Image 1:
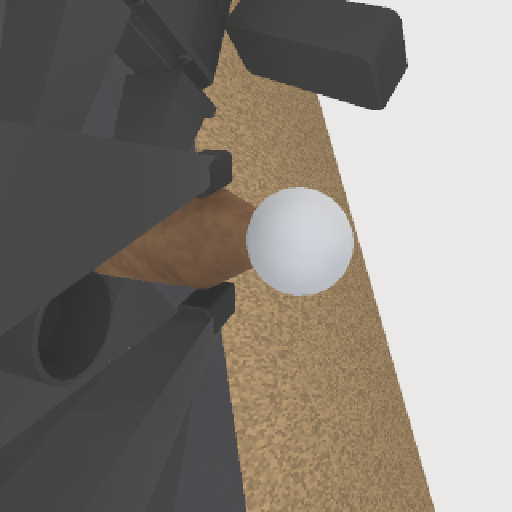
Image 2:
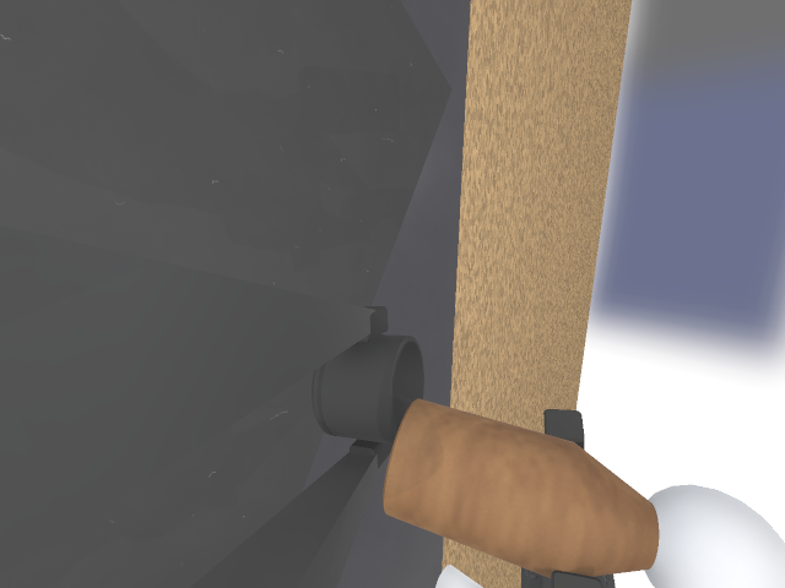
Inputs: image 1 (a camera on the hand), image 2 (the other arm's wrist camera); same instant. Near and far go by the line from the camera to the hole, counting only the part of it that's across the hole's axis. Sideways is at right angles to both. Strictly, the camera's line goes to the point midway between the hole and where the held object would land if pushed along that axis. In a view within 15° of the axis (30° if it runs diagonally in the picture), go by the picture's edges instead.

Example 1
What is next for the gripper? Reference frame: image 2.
Swing the grasped game piece's tail end 10° toward the top of the picture and 5° nearer to the camera, pivoting on its leading end. Move the grasped game piece 16 mm toward the top of the picture and 21 mm further from the camera. Then guide it straight in.
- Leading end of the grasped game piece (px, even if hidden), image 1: (113, 228)
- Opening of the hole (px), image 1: (78, 323)
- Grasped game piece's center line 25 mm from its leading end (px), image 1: (182, 232)
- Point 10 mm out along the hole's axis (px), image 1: (108, 330)
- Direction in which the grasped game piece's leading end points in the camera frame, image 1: [-0.83, 0.07, 0.56]
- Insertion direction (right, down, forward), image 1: [-0.91, 0.00, 0.41]
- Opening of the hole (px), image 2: (409, 389)
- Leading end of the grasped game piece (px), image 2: (403, 453)
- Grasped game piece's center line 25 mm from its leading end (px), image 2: (518, 491)
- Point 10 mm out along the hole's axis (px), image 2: (443, 391)
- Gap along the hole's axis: 6 mm
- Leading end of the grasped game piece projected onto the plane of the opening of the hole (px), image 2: (376, 449)
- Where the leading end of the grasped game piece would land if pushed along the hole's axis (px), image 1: (94, 226)
